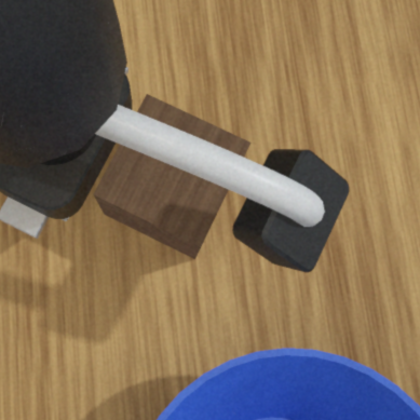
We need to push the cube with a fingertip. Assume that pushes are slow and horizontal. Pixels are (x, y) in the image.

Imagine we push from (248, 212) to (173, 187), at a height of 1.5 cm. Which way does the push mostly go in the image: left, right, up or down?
left

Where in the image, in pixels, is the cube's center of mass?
(172, 181)

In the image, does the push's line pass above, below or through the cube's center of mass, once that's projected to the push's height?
Through it

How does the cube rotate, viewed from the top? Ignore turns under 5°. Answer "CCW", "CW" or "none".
none
